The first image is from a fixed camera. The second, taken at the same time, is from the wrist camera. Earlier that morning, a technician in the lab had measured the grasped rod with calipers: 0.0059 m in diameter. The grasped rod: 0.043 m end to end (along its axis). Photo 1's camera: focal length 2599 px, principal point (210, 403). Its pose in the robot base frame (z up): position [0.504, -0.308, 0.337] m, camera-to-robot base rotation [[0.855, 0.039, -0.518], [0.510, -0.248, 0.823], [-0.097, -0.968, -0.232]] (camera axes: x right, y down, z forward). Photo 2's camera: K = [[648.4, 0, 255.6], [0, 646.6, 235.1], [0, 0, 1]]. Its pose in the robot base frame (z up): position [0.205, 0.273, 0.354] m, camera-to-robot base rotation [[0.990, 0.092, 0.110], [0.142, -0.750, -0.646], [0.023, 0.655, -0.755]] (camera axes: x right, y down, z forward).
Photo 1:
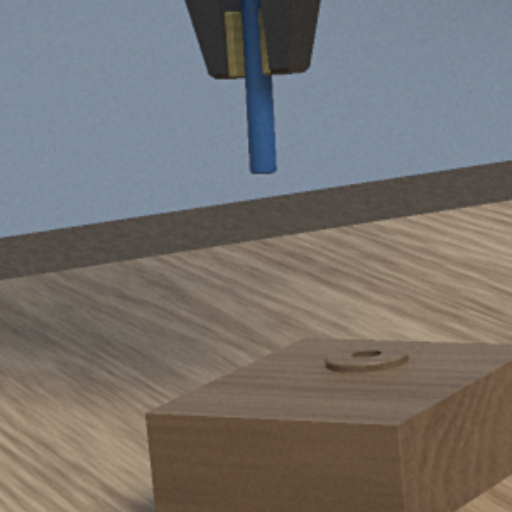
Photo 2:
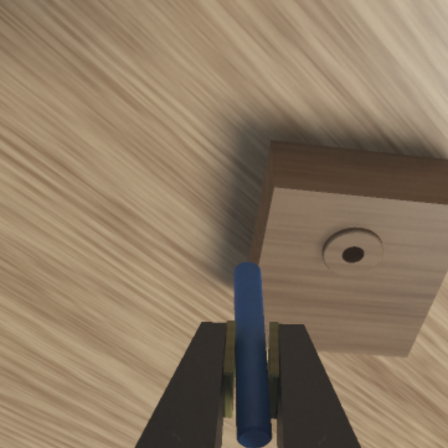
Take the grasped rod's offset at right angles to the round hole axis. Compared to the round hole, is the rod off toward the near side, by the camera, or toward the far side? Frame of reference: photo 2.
Toward the near side, 31.2 mm.
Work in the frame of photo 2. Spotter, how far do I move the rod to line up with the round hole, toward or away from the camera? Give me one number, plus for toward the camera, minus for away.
-31.2 mm
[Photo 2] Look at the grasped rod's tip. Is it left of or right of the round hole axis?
left
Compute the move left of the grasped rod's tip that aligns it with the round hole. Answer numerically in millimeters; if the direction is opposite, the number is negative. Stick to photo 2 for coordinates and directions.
-26.3
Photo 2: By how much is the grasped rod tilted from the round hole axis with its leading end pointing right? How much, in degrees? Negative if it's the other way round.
-1
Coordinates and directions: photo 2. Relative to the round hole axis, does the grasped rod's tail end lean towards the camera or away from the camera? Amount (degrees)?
4° towards
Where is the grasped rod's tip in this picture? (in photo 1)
(263, 173)
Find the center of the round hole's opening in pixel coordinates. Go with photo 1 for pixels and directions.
(366, 354)
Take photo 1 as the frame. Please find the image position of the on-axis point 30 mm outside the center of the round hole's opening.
(354, 211)
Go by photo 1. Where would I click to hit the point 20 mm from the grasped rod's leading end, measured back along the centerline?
(258, 81)
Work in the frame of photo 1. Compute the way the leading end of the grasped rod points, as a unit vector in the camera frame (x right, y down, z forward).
[0.05, 0.98, 0.17]
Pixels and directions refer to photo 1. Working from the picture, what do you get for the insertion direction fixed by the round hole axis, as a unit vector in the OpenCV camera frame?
[0.10, 0.97, 0.23]
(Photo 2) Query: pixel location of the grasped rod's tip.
(247, 271)
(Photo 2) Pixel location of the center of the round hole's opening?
(353, 254)
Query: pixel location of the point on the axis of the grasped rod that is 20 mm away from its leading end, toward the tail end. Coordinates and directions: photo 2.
(250, 337)
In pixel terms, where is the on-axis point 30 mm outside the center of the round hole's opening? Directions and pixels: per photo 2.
(369, 336)
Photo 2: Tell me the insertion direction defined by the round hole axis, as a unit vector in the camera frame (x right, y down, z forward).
[-0.02, -0.66, 0.76]
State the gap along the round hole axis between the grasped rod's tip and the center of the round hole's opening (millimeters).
34.1
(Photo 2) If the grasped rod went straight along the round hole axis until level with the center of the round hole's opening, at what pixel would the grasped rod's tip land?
(245, 178)
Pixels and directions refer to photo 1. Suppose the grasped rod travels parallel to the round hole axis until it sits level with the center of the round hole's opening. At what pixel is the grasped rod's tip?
(277, 325)
